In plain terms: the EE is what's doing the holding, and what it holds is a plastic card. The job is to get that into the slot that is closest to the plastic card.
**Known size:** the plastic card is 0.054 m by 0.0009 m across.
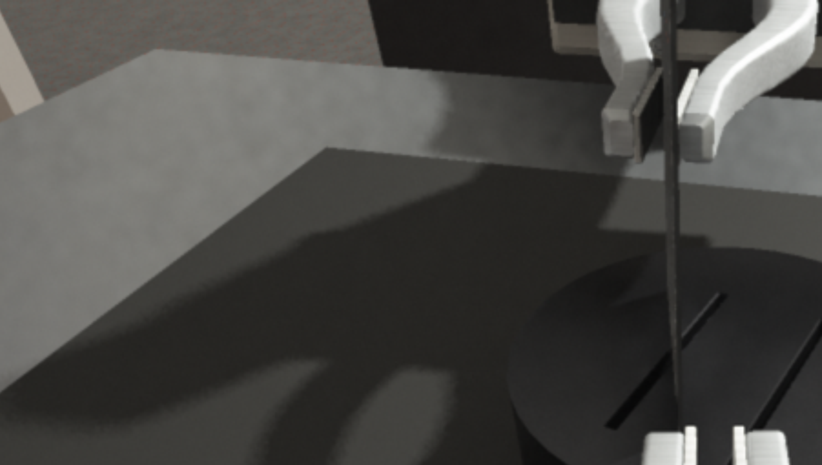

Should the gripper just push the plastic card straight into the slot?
Not yet. Turn the plastic card 29.1° clockwise, as seen from its top. Then push it straight in.

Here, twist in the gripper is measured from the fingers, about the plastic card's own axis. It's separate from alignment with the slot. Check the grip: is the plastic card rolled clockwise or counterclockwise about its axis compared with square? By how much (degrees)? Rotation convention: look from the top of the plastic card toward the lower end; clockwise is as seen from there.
11.8° counterclockwise

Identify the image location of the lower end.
(674, 353)

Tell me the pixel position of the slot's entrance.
(672, 354)

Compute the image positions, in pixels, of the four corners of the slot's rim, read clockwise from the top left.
(718, 293), (727, 295), (616, 428), (606, 425)

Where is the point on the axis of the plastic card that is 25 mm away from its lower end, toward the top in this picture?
(672, 253)

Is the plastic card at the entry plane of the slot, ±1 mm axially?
yes

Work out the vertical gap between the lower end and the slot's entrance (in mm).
0

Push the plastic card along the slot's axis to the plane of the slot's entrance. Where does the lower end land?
(674, 354)

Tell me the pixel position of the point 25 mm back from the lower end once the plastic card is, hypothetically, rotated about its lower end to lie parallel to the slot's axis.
(672, 253)
